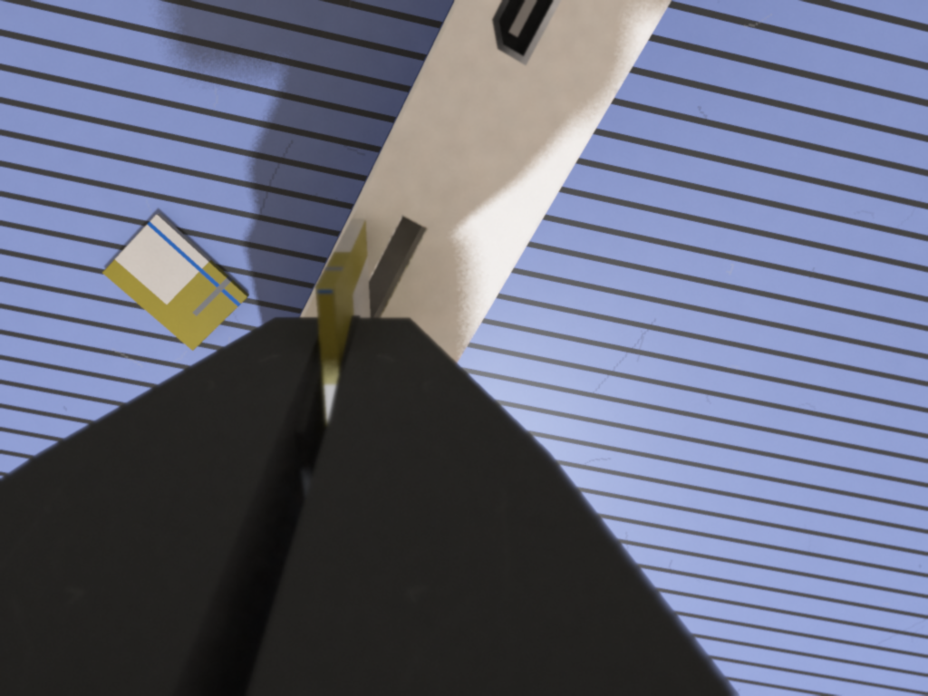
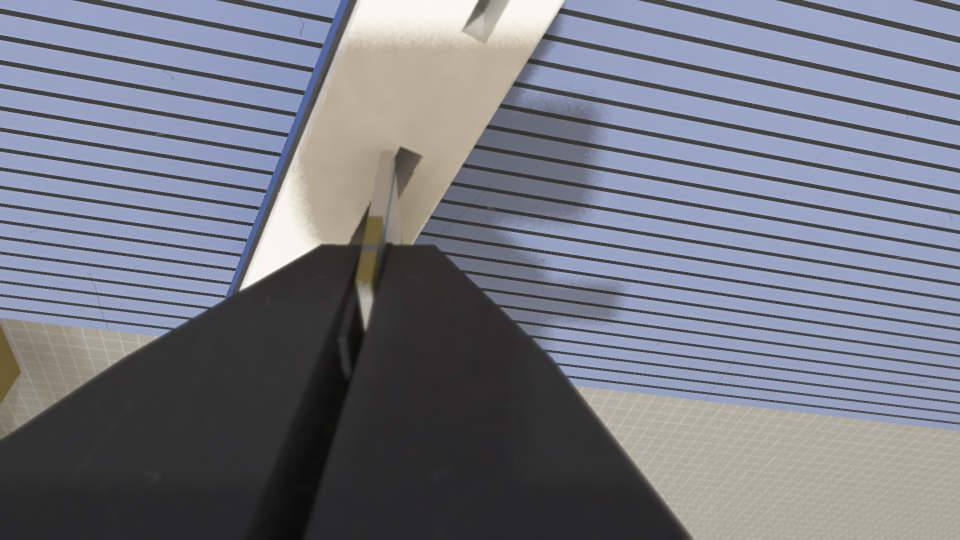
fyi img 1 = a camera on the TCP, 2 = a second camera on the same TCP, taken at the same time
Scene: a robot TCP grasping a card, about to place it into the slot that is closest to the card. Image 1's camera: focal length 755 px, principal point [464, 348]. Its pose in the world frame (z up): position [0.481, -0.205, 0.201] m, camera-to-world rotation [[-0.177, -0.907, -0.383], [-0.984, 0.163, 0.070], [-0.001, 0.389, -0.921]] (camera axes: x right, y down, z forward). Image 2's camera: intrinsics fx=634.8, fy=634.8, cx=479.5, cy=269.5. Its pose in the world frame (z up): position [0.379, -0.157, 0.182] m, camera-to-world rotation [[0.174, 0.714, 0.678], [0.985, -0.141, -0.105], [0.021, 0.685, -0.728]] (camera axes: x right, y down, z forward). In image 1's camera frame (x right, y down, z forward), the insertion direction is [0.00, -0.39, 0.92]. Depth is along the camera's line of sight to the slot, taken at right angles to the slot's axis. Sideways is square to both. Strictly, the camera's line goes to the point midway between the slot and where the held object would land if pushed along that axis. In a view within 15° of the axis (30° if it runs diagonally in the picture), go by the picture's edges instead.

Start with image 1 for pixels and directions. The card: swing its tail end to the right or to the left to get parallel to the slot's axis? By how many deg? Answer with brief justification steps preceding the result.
Leading end at [362, 294]
30 mm back along its center line: [334, 378]
If it were straight, that would be at [331, 376]
The difference has a component of 3.6 px to the right
At about 8.53 px/mm, that's 3.6 / 8.53 = 0.4 mm
Its tail end leans asin(0.4 / 30) = 1° that way, so its leading end points to the left
Final answer: left, 1 deg
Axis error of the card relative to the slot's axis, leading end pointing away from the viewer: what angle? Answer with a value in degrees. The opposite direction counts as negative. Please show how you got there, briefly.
Leading end at [362, 294]
30 mm back along its center line: [334, 378]
If it were straight, that would be at [331, 376]
The difference has a component of 0.4 px away from the viewer
At about 7.55 px/mm, that's 0.4 / 7.55 = 0.1 mm
Its tail end leans asin(0.1 / 30) = 0° that way
Final answer: 0
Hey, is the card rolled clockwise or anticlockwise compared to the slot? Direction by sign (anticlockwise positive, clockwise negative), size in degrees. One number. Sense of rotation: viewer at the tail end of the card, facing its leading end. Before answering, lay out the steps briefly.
Across its leading end, its midline runs from [355, 294] to [369, 294]
Matched to the slot, that would run from [356, 291] to [368, 297]
So it's rolled about 28° anticlockwise
Final answer: 28
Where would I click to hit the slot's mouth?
[376, 294]
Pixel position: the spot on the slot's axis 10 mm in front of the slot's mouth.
[369, 317]
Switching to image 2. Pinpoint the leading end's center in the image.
[393, 206]
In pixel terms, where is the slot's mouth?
[381, 205]
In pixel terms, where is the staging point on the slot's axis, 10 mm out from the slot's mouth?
[376, 241]
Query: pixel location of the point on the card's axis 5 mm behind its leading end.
[390, 224]
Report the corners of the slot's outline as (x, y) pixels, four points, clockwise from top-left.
[400, 147], [421, 156], [365, 256], [345, 249]
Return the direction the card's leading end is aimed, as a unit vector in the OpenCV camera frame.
[-0.01, -0.68, 0.73]
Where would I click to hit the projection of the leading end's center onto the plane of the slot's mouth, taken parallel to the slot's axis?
[393, 206]
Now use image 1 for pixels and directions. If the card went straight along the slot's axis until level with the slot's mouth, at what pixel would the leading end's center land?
[362, 294]
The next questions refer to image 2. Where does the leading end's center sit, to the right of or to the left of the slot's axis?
right
